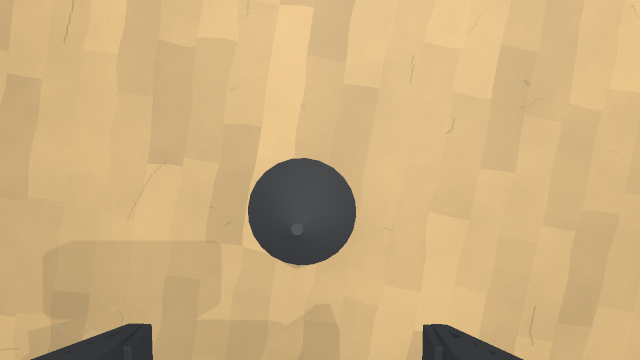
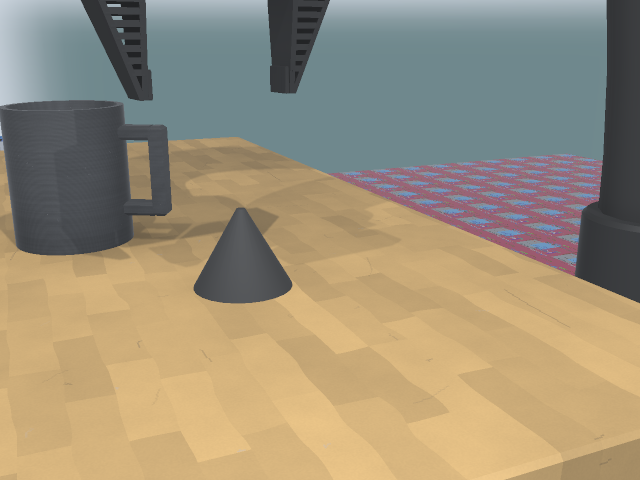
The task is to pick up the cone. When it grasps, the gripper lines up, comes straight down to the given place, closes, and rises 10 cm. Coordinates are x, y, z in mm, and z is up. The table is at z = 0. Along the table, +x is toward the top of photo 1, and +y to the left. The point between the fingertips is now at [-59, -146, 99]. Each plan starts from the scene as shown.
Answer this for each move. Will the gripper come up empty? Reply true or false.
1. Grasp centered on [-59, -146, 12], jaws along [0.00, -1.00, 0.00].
true
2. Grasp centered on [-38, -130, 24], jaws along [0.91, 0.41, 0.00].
true
